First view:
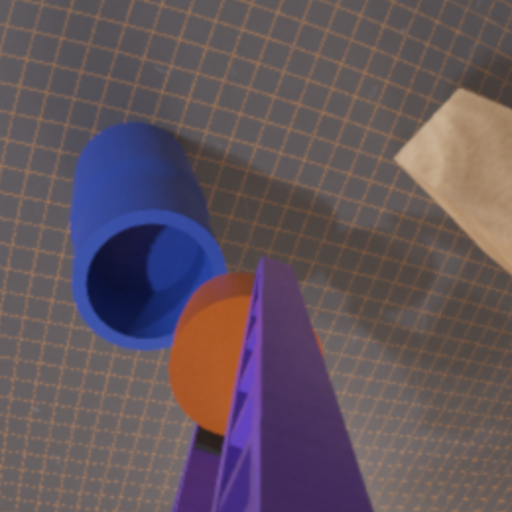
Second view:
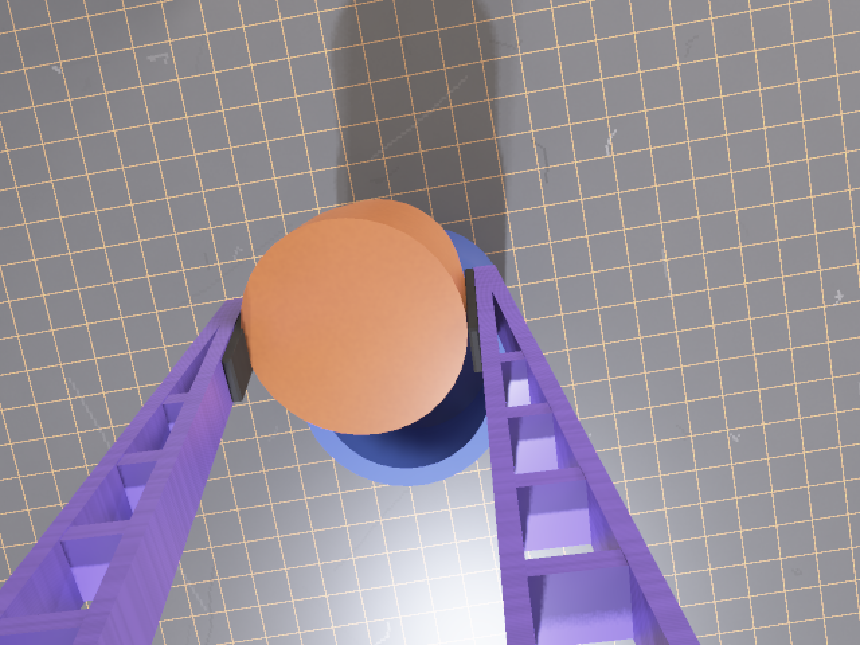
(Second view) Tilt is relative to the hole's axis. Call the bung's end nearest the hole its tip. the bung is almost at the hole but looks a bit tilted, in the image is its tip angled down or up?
its tip is angled up.
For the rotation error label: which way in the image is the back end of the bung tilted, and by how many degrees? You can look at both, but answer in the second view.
Left, 5°
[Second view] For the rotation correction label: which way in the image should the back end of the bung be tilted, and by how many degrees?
Right, 5°
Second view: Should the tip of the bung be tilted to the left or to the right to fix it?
The tip should be tilted to the left.
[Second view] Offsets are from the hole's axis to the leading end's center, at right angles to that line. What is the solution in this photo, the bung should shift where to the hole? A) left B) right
B
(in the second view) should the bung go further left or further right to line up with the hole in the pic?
further right
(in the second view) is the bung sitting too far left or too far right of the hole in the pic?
too far left
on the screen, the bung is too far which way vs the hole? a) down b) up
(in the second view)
b
